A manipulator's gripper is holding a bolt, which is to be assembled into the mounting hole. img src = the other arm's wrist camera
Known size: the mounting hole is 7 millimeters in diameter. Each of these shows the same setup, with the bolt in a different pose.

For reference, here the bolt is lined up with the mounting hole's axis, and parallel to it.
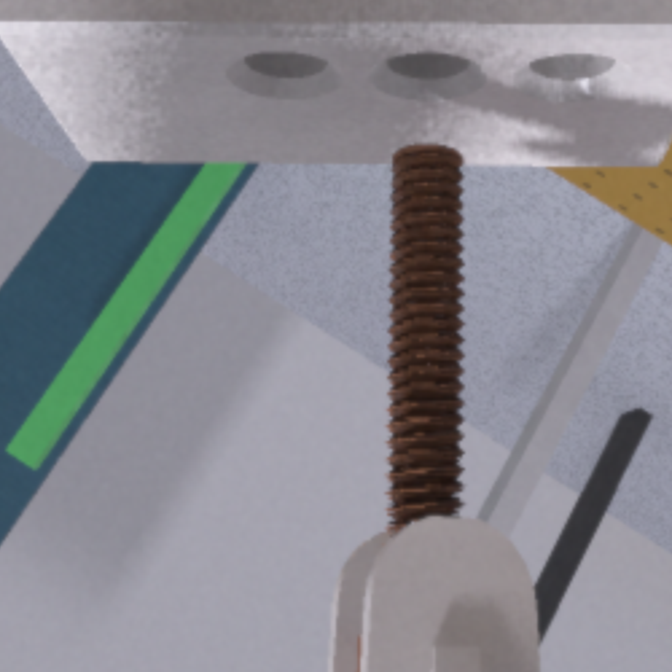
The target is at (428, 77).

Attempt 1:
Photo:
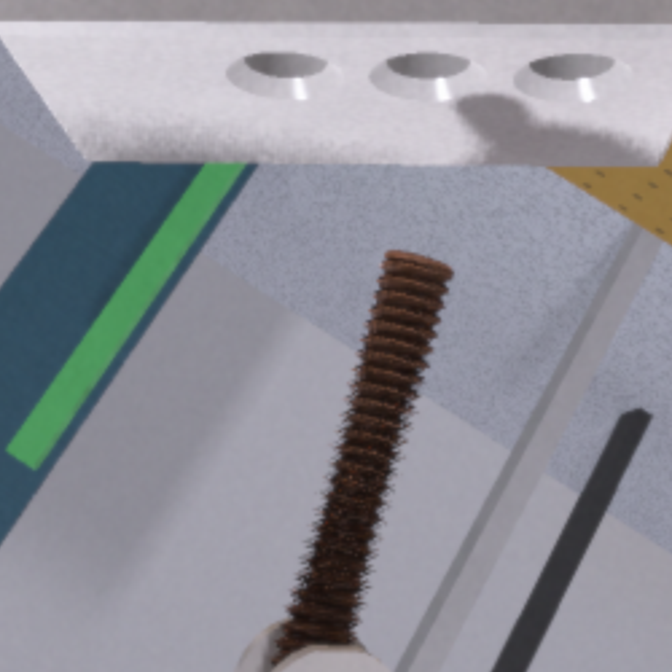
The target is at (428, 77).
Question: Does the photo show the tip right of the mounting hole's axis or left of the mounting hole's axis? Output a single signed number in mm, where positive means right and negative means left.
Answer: -0.5
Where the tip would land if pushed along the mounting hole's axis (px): (421, 86)
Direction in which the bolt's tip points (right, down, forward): [0.27, -0.92, 0.30]

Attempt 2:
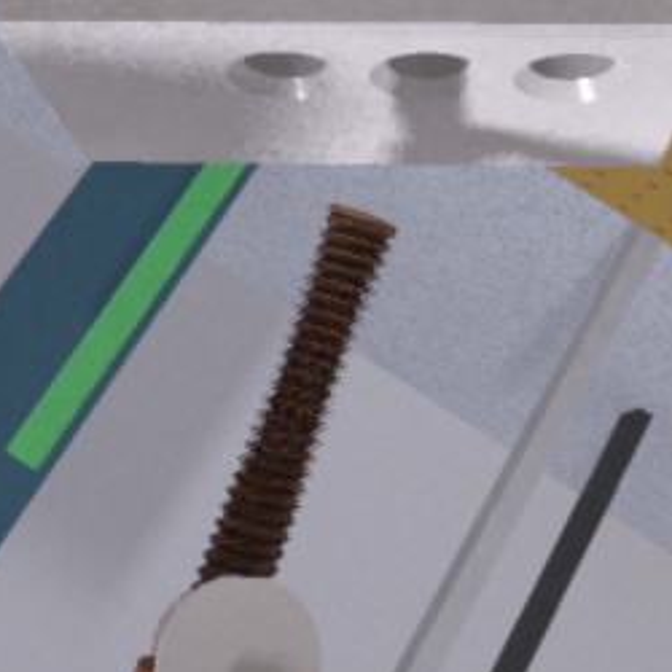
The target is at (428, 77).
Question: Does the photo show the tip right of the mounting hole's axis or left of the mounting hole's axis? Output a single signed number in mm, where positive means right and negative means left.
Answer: -5.0
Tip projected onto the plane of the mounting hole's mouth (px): (367, 70)
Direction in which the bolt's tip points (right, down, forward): [0.33, -0.92, 0.22]

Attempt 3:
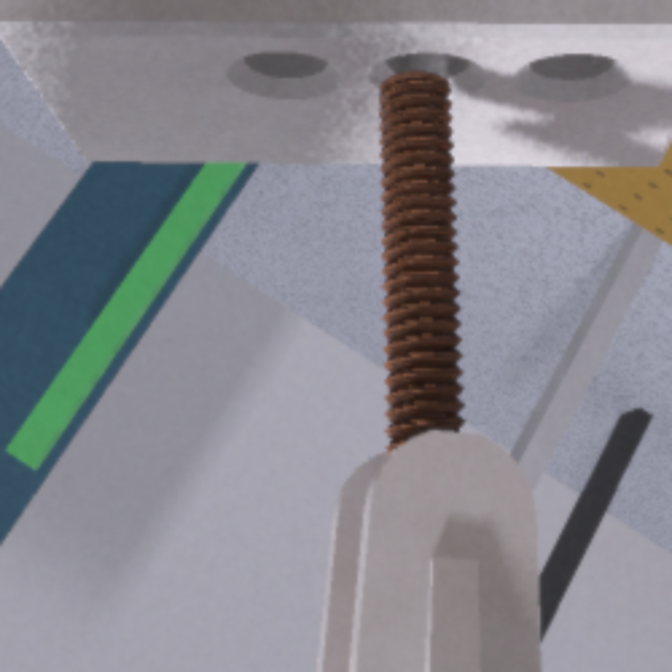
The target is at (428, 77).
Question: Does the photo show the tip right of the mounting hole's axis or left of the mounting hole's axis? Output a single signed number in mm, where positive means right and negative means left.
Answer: -1.1
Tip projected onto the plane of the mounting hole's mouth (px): (415, 67)
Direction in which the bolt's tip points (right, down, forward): [-0.01, -0.91, 0.42]
